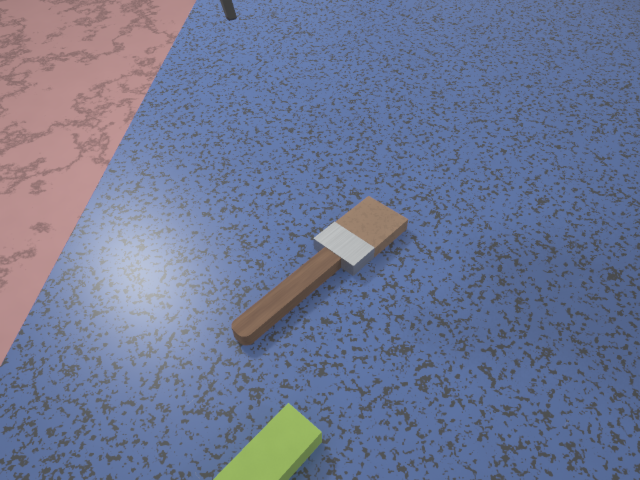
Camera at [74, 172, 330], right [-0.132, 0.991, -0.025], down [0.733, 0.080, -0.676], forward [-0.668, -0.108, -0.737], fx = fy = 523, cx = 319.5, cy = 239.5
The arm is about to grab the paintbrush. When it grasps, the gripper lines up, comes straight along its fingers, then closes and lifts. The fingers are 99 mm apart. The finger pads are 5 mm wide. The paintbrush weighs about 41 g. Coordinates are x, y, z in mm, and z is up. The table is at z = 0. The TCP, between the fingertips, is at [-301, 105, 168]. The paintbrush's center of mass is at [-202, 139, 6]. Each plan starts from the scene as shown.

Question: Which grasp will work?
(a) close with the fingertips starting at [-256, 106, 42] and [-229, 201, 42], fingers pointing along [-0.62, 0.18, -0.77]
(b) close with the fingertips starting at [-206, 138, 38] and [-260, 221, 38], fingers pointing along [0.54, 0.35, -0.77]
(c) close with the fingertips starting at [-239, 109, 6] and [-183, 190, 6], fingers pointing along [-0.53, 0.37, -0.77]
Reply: (c)

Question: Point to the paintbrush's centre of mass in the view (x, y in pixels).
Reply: [333, 256]

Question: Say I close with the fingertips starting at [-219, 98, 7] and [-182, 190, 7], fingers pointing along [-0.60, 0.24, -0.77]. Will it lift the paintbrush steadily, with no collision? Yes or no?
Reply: Yes

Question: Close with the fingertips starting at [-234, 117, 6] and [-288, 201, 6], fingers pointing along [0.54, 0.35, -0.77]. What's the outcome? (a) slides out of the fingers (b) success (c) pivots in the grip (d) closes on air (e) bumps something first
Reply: a

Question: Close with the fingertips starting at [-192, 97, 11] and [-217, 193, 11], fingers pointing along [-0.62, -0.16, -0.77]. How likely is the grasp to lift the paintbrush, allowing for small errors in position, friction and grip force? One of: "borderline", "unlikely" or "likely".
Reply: unlikely
